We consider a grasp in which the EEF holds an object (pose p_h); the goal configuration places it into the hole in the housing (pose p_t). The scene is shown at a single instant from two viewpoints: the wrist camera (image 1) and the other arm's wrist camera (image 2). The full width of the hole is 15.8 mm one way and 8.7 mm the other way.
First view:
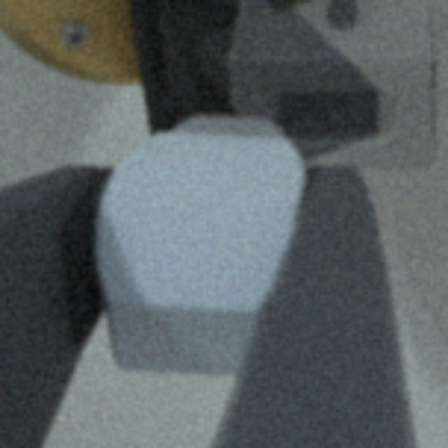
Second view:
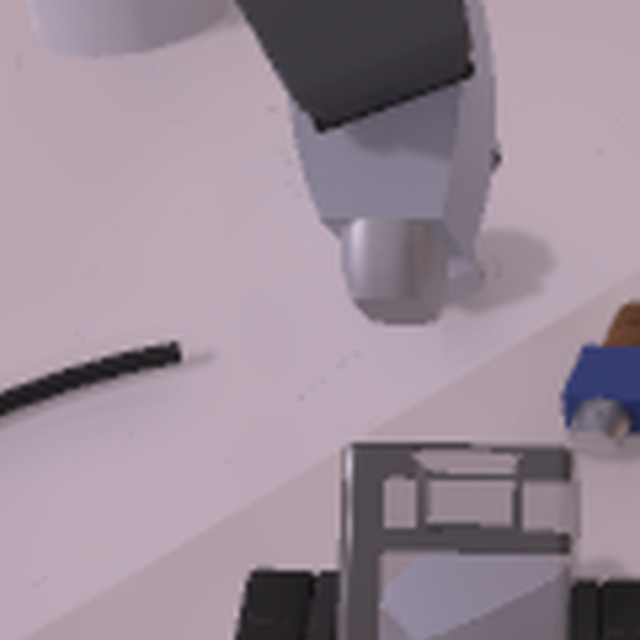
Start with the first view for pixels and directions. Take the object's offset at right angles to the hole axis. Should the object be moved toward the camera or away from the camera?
away from the camera
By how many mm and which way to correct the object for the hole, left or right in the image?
12.4 mm right
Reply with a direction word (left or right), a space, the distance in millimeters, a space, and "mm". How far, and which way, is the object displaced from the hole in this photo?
left 12.4 mm
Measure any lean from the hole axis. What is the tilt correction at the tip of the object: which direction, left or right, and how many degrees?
Left, 2°
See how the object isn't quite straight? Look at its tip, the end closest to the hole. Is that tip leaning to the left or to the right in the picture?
Right
